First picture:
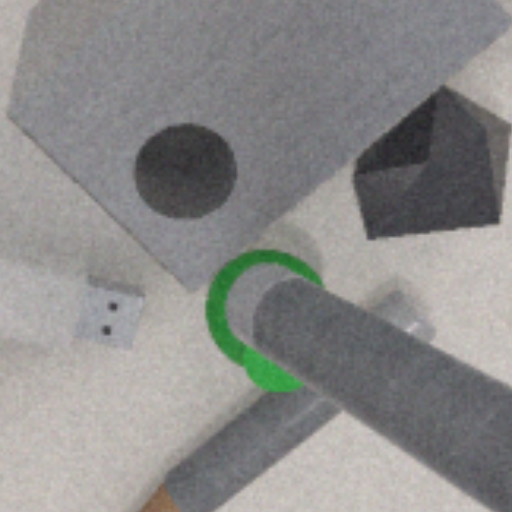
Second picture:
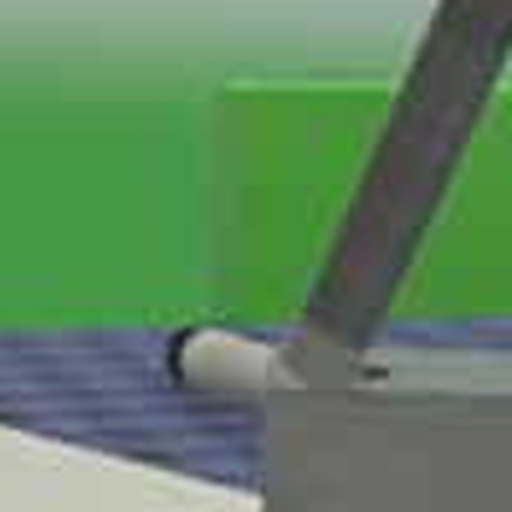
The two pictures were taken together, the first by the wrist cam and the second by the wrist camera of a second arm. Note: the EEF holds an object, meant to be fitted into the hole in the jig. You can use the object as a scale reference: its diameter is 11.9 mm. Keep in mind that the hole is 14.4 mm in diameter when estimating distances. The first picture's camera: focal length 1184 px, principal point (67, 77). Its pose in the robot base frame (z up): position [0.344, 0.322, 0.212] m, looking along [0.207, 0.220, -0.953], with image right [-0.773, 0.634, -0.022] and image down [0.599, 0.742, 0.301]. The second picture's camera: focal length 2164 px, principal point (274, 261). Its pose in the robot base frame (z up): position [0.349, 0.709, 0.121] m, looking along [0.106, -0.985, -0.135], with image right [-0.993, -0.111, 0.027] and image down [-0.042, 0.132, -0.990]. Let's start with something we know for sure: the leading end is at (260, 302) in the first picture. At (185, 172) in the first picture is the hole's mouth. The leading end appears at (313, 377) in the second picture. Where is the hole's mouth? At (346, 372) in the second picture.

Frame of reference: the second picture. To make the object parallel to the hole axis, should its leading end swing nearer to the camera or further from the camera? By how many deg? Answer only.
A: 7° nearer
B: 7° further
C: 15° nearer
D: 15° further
A
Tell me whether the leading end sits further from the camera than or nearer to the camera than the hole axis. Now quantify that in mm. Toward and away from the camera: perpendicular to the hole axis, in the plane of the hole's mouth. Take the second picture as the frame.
Nearer, 21 mm
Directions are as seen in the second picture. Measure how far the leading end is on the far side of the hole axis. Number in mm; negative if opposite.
-21
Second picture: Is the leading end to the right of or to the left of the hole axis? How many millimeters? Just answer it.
Left, 5 mm
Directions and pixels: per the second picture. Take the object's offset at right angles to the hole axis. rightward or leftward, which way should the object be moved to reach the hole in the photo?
rightward
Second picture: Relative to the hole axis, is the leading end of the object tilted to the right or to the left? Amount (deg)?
Left, 22°
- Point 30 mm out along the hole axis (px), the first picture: (204, 271)
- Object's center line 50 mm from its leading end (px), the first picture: (499, 446)
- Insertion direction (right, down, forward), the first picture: [0.02, -0.30, 0.95]
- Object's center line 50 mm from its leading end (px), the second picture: (456, 66)
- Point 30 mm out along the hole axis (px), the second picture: (352, 179)
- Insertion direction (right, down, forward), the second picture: [-0.03, 0.99, 0.14]
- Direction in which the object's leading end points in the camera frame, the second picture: [-0.40, 0.88, 0.25]
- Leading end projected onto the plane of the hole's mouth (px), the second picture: (312, 397)
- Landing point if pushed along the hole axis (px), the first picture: (257, 292)
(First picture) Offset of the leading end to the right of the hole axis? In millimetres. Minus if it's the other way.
6
